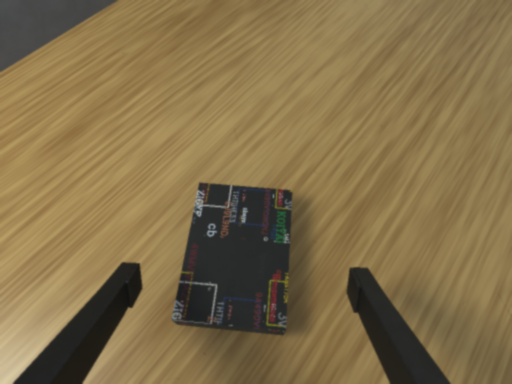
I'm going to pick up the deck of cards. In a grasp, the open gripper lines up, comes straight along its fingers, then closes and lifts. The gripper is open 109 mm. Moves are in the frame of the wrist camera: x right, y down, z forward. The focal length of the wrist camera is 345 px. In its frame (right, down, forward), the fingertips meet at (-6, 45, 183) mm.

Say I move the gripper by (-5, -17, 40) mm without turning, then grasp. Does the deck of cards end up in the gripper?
Yes.

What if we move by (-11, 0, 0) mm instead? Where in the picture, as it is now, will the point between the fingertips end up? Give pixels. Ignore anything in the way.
(223, 277)

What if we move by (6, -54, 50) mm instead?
(256, 178)

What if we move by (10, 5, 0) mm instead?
(263, 286)

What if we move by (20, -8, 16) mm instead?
(280, 257)
